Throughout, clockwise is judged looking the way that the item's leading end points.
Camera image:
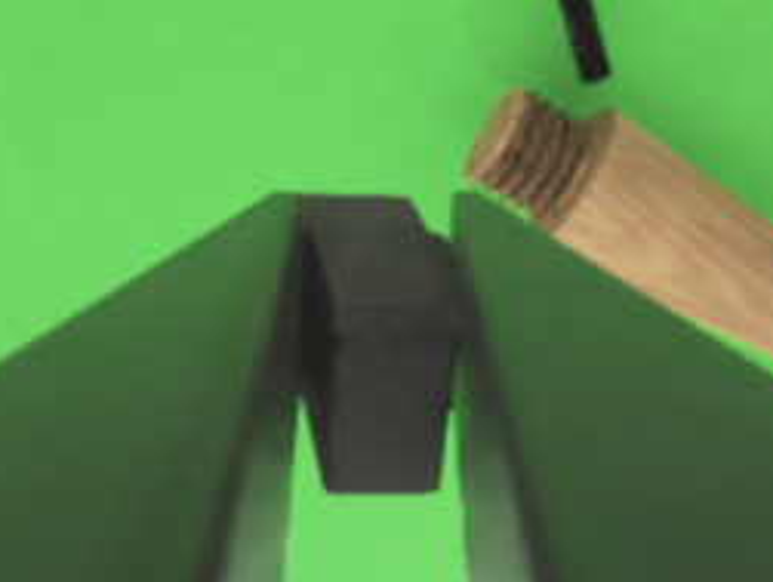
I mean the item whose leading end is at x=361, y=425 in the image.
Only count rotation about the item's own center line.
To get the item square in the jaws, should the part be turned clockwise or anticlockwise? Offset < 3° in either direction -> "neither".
clockwise

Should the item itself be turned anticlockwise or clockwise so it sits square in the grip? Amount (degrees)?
clockwise, 9°
